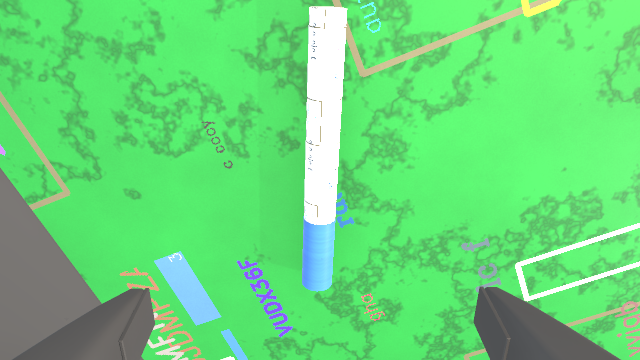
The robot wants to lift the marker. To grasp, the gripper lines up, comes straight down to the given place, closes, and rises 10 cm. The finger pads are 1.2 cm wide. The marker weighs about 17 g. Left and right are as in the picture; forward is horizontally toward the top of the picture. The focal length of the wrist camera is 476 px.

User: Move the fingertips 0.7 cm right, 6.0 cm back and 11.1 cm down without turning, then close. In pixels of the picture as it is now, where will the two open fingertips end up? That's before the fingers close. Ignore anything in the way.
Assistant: [245, 258] and [409, 258]

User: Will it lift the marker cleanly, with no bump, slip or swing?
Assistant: Yes

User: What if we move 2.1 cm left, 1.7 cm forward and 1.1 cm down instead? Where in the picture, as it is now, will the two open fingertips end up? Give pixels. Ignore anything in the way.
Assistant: [78, 232] and [395, 231]

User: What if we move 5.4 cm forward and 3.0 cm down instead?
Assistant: [156, 80] and [469, 81]

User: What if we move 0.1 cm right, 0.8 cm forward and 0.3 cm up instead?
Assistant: [149, 289] and [487, 288]

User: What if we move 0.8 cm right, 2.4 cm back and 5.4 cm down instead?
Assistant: [223, 263] and [445, 263]

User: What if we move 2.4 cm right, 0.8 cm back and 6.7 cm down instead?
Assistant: [265, 211] and [481, 211]

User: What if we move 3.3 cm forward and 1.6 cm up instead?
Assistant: [107, 230] and [519, 229]
